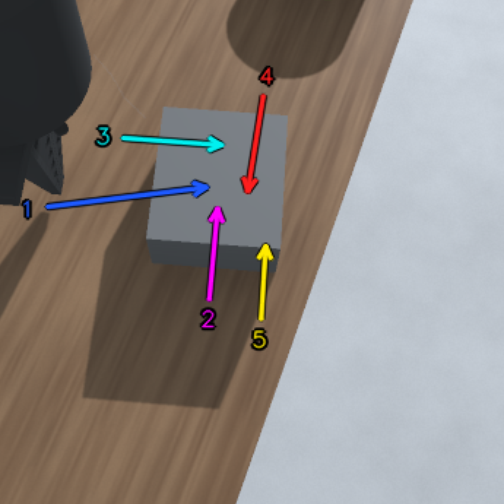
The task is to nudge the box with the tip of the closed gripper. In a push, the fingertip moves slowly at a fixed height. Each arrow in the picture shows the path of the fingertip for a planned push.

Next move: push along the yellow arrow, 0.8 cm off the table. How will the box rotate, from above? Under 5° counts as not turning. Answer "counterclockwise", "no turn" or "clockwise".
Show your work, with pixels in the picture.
The push goes from (261, 318) to (265, 246).
In the picture, it goes mostly up.
The center of mass is at (219, 189). Projected to the push's height, it's at (219, 195).
The push's line passes right of the center of mass.
Pushing up, right of the center of mass, turns it counterclockwise.
Answer: counterclockwise
